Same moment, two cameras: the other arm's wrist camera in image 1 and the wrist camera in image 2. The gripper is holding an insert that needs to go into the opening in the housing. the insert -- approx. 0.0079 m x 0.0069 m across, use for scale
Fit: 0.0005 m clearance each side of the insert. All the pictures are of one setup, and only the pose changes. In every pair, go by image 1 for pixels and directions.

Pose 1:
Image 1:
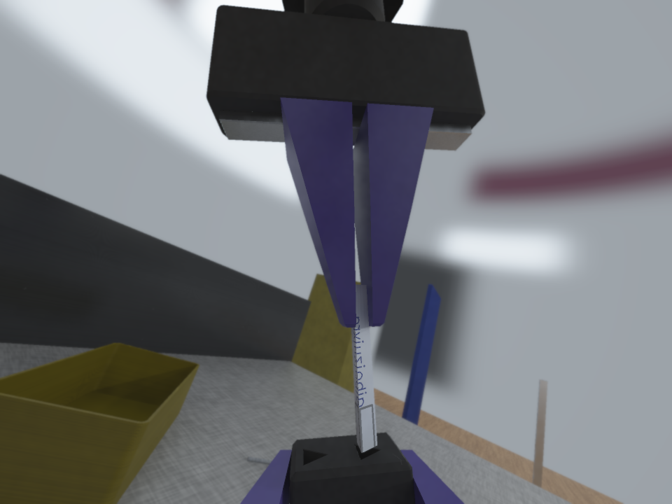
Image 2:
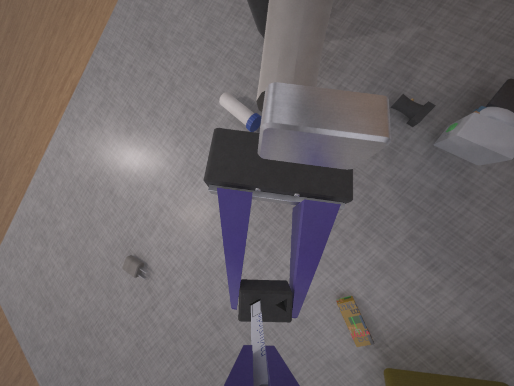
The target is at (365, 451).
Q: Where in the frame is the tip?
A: (365, 446)
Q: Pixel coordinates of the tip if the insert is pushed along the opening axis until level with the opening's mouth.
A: (365, 451)

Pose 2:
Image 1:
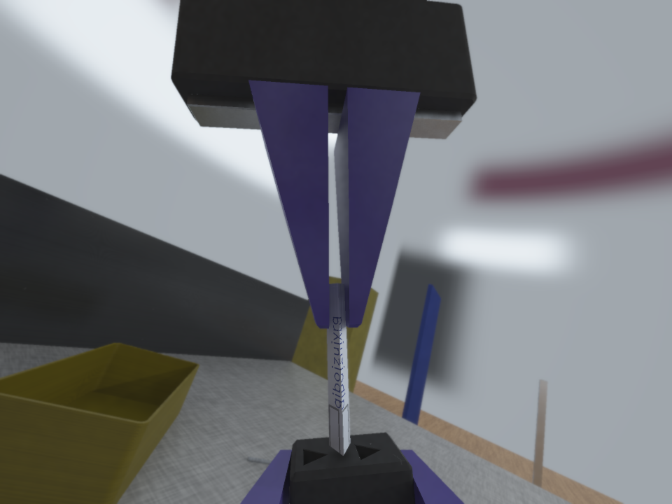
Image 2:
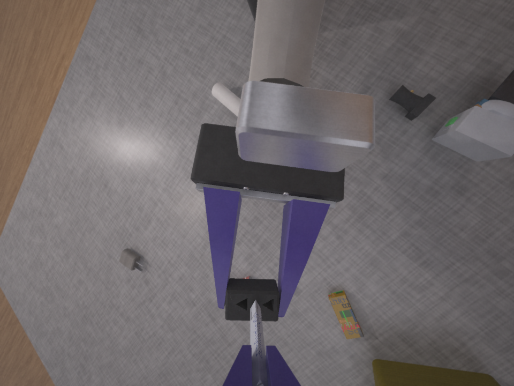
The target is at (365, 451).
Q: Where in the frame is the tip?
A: (340, 447)
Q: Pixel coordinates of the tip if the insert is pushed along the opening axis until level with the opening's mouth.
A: (341, 453)

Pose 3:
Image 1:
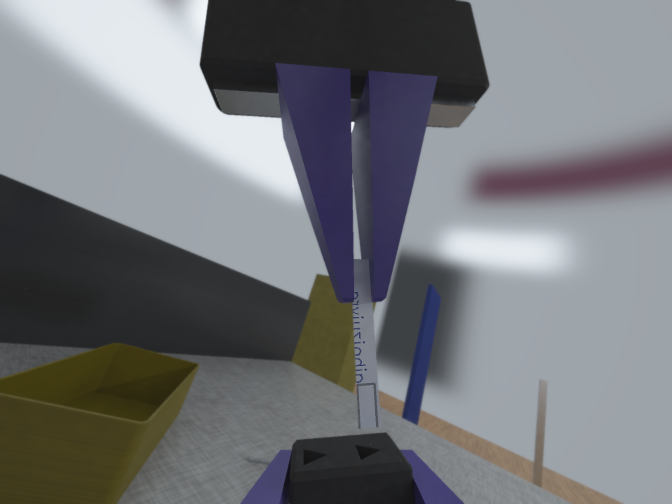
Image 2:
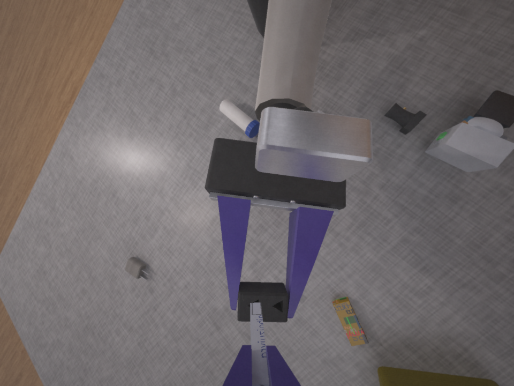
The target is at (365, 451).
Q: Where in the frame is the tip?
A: (367, 425)
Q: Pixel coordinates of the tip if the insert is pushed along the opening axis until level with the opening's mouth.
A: (369, 461)

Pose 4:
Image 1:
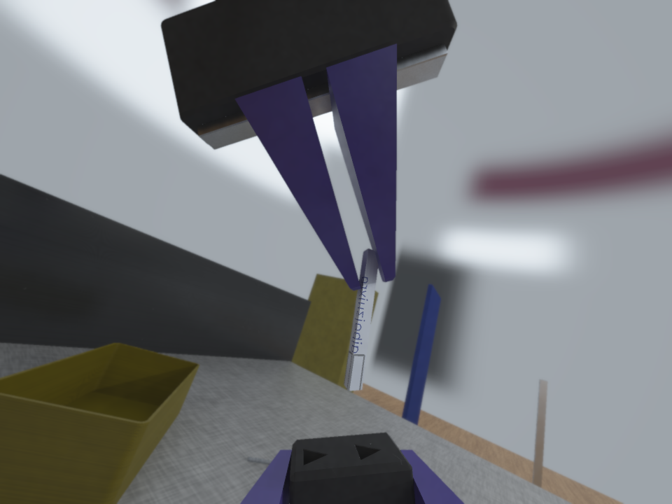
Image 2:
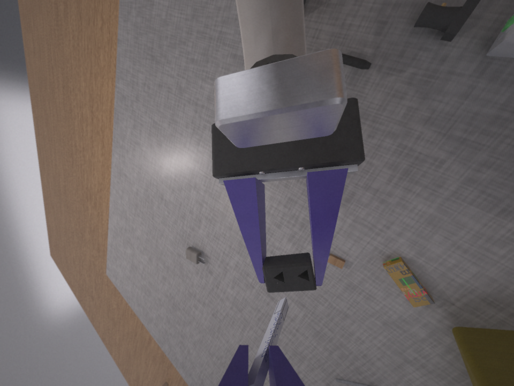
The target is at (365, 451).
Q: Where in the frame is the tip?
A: (351, 388)
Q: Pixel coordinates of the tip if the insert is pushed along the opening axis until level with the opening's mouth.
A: (353, 441)

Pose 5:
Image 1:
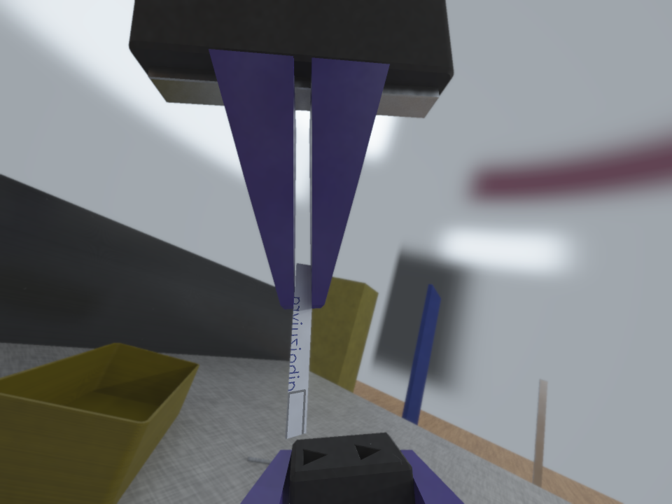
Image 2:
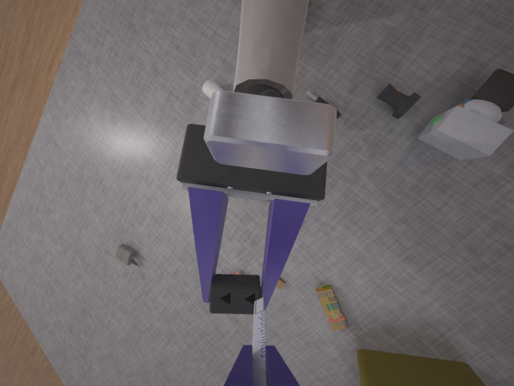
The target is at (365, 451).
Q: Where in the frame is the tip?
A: (292, 433)
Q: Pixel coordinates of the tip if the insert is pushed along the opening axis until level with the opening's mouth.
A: (292, 465)
